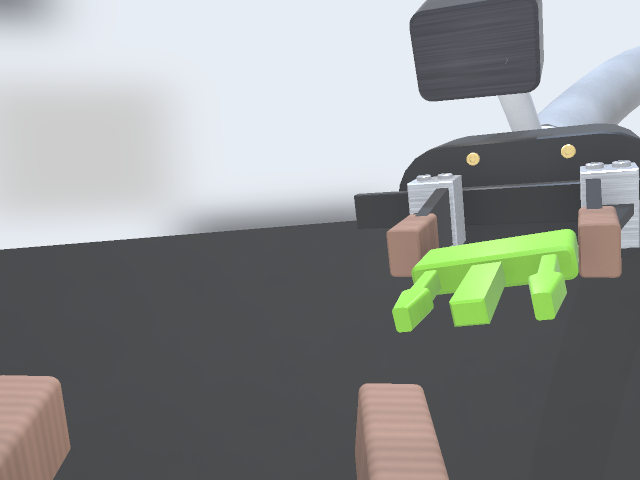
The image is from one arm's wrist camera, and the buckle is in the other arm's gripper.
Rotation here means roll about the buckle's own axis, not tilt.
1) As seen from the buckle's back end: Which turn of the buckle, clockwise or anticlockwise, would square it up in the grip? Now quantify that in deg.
7.8 degrees anticlockwise

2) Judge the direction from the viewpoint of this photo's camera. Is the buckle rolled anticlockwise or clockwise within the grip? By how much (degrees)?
7.8 degrees anticlockwise

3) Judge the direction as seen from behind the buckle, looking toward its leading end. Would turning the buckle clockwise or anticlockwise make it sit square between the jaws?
anticlockwise

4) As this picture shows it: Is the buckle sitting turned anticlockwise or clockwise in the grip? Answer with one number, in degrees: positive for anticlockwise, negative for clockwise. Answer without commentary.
7.8
